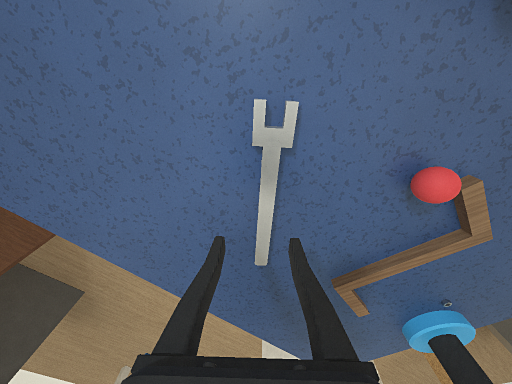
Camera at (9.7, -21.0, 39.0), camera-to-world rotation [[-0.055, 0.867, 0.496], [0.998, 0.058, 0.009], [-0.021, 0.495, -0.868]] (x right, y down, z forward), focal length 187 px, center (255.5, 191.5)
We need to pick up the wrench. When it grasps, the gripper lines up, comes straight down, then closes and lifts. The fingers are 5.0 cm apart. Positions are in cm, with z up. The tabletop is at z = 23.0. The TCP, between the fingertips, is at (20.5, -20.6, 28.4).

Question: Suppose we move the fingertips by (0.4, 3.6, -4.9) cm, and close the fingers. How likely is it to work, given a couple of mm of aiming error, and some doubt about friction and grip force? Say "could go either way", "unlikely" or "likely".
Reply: unlikely

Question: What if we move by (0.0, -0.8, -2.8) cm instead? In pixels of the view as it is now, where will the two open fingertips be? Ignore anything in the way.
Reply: (221, 220) and (276, 221)

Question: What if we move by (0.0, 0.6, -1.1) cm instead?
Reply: (234, 234) and (294, 236)
